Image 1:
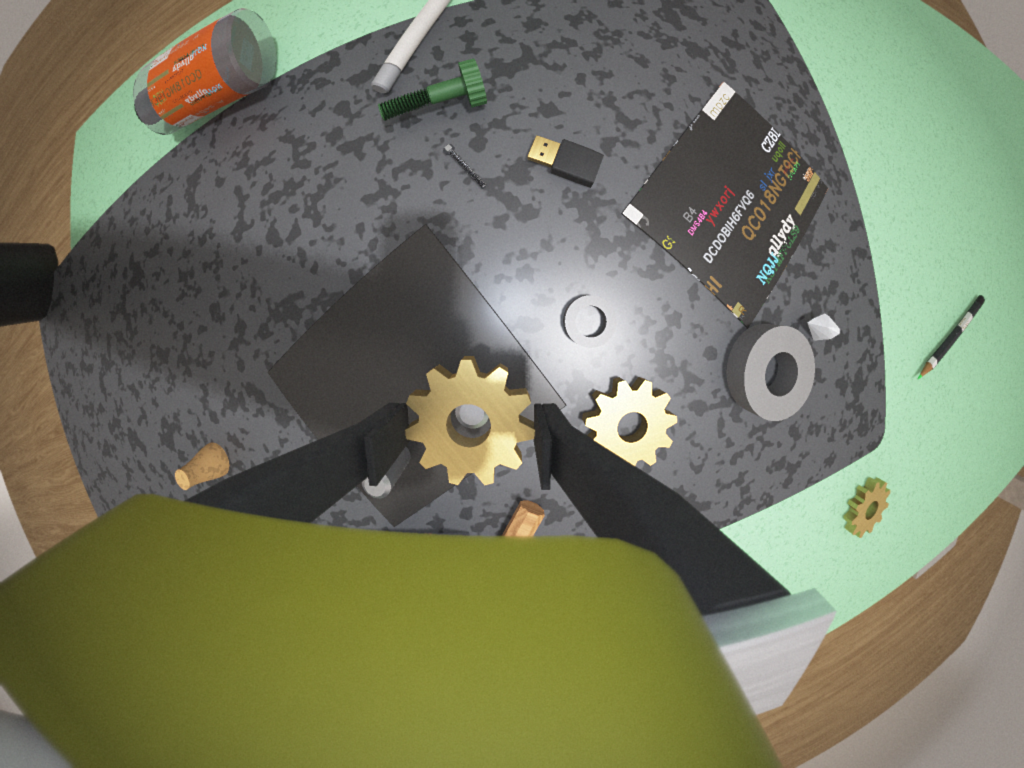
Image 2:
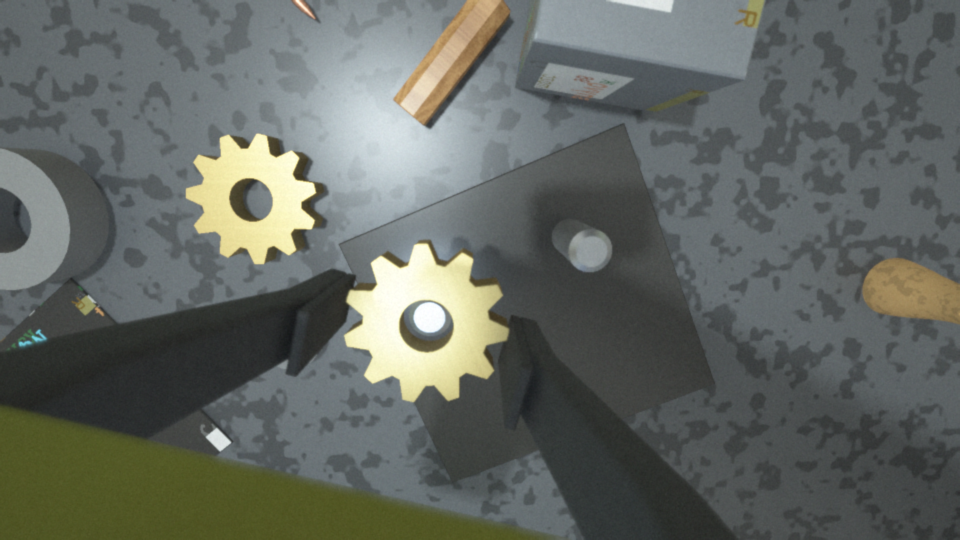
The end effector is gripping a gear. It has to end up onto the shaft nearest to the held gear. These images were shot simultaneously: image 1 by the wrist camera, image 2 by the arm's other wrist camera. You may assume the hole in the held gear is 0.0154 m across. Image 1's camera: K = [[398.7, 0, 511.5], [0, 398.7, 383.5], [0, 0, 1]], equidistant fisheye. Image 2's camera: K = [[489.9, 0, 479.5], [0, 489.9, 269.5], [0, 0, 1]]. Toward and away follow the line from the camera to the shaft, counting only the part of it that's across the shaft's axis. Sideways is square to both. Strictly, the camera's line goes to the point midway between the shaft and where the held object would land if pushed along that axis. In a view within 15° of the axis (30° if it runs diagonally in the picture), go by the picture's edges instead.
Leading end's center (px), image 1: (471, 417)
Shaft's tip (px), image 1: (471, 413)
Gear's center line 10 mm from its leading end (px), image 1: (468, 426)
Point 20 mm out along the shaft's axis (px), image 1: (465, 429)
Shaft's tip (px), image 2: (429, 317)
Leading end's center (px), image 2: (429, 315)
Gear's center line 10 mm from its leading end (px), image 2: (426, 326)
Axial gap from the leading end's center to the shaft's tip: 0.2 cm
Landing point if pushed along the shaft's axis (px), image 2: (430, 314)
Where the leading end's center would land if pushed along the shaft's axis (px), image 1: (471, 416)
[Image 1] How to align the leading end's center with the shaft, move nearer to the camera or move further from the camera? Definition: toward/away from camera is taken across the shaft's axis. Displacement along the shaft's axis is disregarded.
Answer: Nearer
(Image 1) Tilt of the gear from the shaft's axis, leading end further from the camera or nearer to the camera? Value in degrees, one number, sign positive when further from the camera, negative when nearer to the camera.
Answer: 0
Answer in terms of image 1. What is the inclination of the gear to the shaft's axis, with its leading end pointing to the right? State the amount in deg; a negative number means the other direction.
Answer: 0
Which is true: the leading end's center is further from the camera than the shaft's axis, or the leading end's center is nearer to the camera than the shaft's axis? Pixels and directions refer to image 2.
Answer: Nearer
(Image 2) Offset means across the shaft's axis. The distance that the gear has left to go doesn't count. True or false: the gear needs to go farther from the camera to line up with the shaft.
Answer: True
